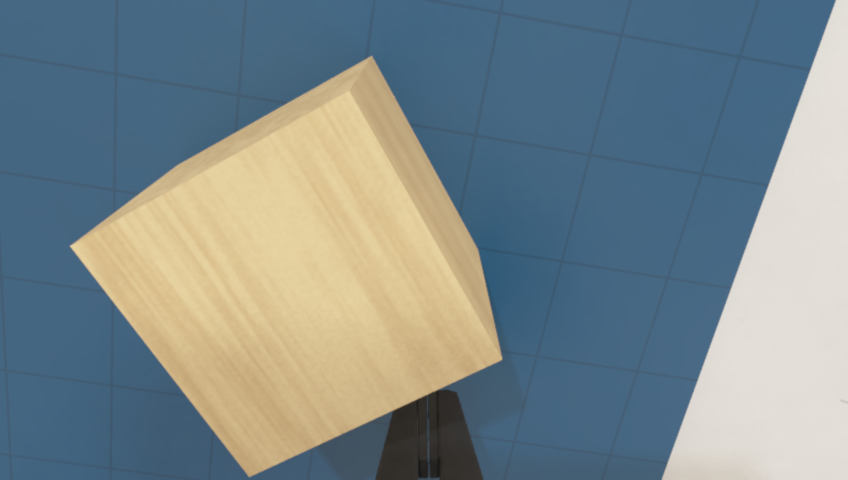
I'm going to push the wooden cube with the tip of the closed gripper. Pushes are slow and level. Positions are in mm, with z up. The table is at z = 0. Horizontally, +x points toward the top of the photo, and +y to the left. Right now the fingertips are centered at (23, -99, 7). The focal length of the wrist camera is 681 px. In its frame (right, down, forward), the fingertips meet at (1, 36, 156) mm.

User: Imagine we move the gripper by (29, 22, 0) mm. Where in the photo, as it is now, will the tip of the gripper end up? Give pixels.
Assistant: (324, 285)

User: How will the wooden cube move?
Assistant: It slides, and turns clockwise by about 20° (seen from above).
